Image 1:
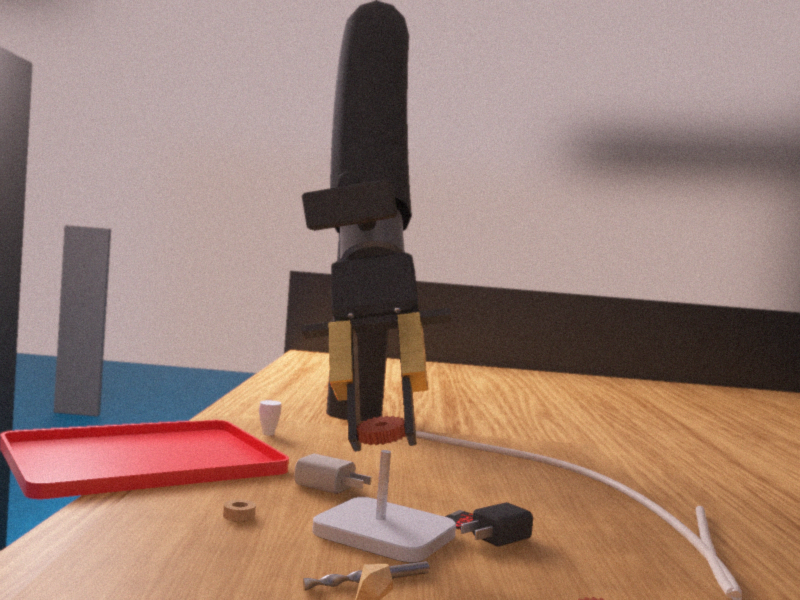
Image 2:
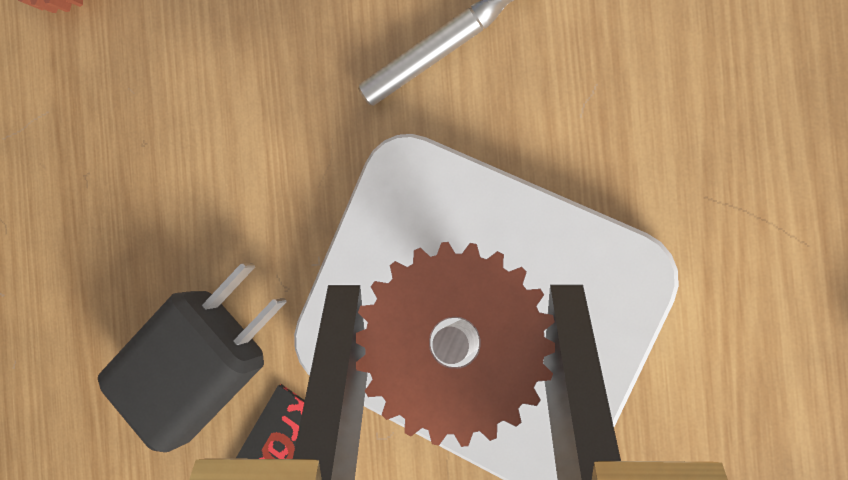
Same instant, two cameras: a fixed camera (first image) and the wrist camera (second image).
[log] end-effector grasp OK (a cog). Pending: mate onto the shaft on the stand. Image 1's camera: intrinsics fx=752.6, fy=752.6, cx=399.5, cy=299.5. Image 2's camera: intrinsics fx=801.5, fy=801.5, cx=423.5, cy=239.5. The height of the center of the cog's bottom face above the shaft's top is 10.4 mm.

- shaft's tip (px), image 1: (386, 451)
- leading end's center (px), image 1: (382, 436)
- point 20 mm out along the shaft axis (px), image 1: (388, 421)
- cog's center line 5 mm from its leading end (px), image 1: (381, 429)
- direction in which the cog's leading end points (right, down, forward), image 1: [0.13, 0.98, 0.16]
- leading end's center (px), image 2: (454, 342)
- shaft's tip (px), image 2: (450, 345)
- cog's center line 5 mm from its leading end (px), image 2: (454, 342)
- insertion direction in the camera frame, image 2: [0.24, 0.00, 0.97]
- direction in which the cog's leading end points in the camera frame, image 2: [0.04, 0.12, 0.99]
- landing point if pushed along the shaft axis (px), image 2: (465, 335)
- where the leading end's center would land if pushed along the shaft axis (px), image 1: (381, 451)
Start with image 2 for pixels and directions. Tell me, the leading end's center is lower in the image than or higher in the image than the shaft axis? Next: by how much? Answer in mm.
2 mm higher
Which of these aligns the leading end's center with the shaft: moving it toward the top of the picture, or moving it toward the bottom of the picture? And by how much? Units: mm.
2 mm down
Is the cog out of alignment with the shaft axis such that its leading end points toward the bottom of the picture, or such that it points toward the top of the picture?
down
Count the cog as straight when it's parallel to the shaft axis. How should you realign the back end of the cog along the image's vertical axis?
Tilt it down
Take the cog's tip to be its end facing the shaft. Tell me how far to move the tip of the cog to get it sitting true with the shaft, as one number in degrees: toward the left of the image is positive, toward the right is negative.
-11.5°
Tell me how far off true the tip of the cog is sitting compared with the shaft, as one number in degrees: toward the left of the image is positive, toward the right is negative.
11.5°
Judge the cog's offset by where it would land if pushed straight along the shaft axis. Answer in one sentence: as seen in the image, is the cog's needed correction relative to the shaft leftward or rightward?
Its needed correction is leftward.
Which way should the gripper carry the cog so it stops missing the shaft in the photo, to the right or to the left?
It should carry it to the left.
